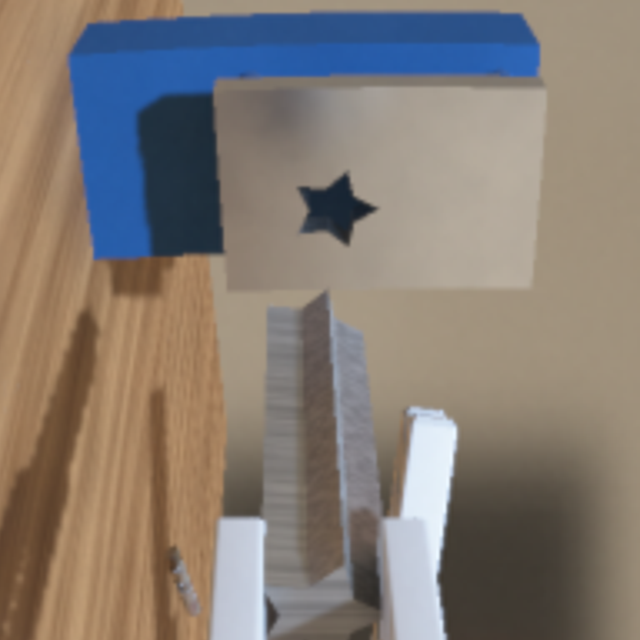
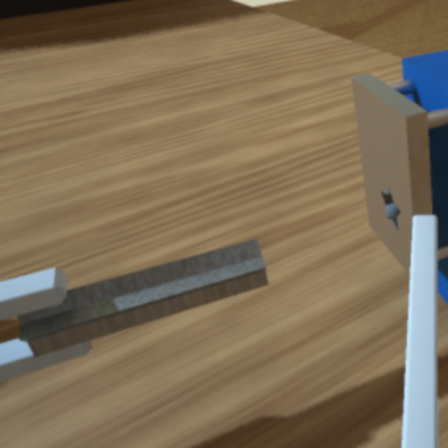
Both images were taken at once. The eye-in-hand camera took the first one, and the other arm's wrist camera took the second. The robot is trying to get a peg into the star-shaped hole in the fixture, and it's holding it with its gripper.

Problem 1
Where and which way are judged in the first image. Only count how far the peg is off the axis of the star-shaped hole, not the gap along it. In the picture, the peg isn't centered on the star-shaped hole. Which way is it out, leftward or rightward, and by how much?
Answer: Leftward, 4.2 mm
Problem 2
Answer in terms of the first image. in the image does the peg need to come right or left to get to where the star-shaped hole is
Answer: right
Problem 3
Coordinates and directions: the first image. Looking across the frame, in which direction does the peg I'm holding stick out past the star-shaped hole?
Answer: To the left.
